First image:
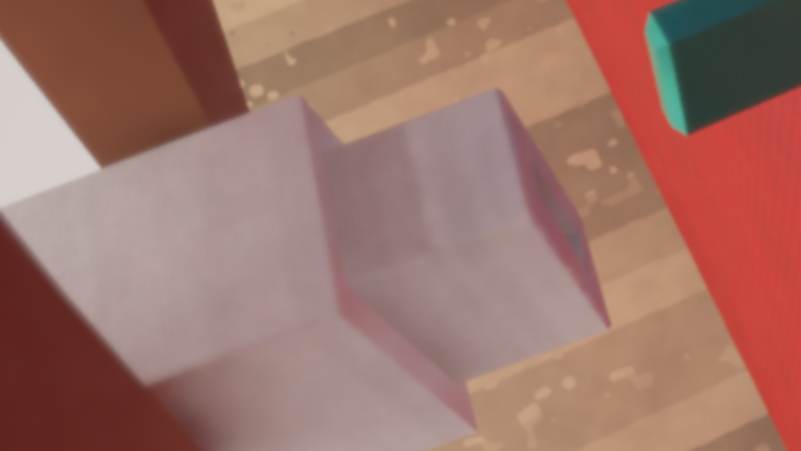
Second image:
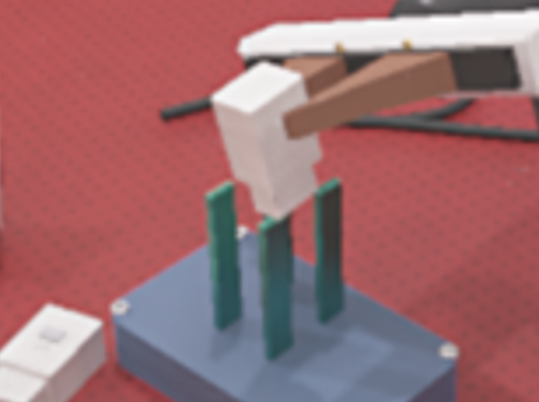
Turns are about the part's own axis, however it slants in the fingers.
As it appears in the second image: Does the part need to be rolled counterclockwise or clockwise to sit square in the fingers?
Counterclockwise
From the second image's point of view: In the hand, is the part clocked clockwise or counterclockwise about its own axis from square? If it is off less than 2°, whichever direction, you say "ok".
Clockwise
